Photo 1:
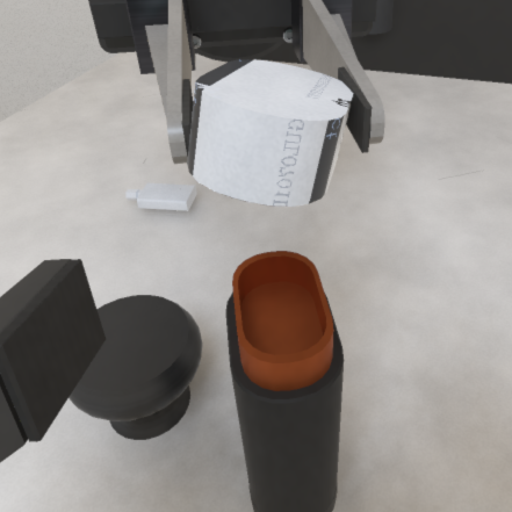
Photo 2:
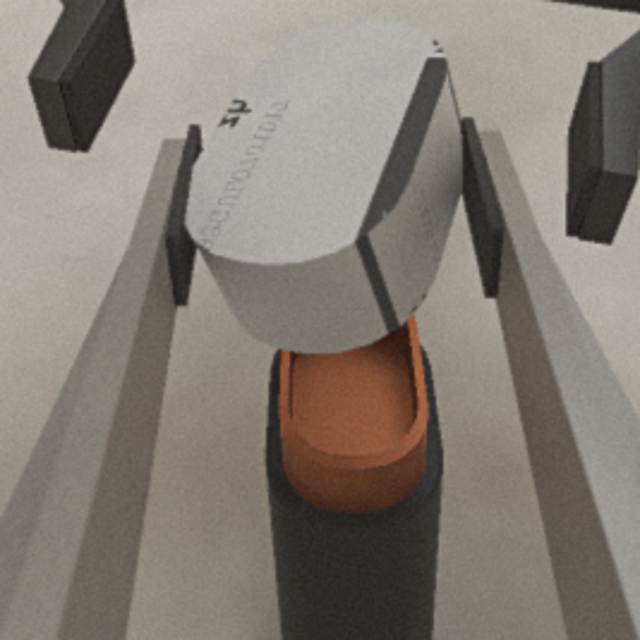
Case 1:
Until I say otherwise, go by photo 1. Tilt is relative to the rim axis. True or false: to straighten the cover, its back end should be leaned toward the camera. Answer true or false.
true
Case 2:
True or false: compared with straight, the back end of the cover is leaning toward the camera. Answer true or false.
false
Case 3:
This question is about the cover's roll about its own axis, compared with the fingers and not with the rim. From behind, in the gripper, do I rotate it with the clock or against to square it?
against
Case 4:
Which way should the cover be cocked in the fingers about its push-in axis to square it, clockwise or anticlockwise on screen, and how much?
anticlockwise, 20°
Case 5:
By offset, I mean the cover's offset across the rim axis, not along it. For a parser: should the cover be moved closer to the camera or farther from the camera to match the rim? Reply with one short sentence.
It should be moved closer to the camera.
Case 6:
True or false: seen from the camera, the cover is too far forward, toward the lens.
False
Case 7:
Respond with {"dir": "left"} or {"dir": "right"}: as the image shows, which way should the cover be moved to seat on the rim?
{"dir": "right"}
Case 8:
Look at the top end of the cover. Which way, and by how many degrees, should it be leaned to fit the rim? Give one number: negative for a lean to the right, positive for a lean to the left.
+13°
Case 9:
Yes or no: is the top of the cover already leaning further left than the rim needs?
no
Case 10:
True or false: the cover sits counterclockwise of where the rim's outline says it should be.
False.
